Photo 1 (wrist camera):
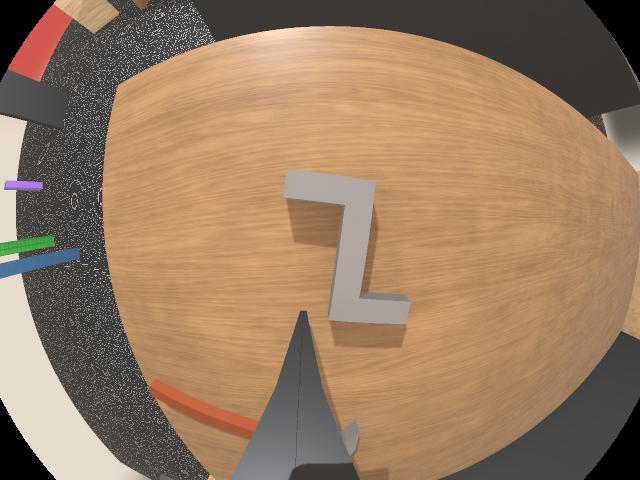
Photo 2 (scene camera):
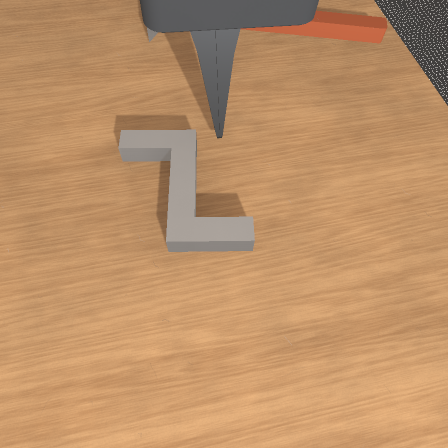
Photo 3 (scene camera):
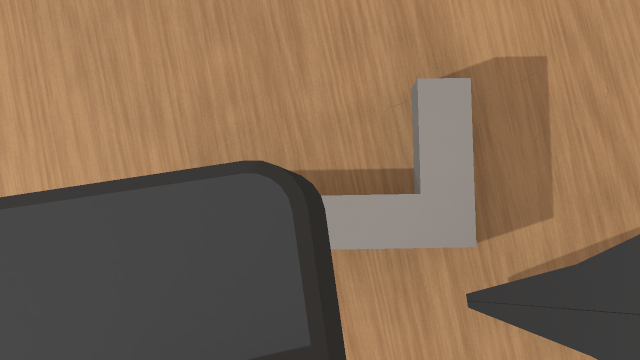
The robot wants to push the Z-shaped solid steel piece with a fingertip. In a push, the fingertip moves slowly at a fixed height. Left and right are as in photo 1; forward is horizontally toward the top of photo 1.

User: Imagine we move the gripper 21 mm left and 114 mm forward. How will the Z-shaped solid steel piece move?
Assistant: It slides along with almost no turn.

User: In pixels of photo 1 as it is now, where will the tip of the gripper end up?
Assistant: (272, 153)

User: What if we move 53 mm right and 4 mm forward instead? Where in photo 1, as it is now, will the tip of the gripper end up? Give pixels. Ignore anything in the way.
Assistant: (376, 308)

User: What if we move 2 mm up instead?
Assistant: (303, 315)
